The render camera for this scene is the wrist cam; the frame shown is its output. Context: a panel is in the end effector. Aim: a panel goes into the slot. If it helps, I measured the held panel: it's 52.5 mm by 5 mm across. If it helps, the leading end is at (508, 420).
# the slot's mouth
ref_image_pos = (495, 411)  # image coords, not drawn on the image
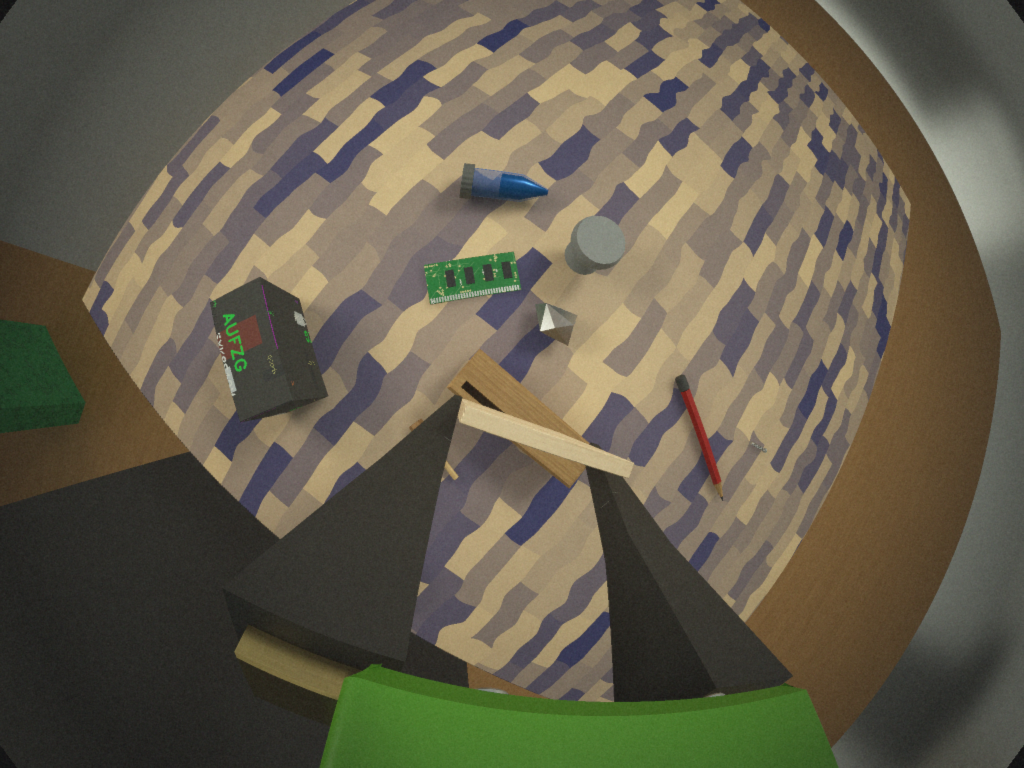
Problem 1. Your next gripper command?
Twist the panel 20° clockwise, as seen from its back end. Then slide it straight in.
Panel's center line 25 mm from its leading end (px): (517, 425)
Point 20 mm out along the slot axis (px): (499, 413)

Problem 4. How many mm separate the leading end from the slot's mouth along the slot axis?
Can't tell exactly from nearly end-on: probably 53 to 78 mm. A look from the side would help.
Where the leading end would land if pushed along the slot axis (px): (495, 411)
